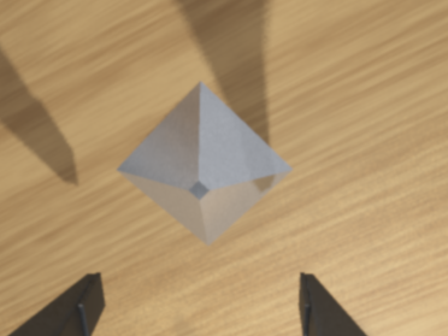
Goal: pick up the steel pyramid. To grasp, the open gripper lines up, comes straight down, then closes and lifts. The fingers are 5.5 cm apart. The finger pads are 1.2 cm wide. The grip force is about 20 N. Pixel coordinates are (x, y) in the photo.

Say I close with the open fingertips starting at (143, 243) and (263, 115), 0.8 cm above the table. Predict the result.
It slips out of the fingers as they lift.
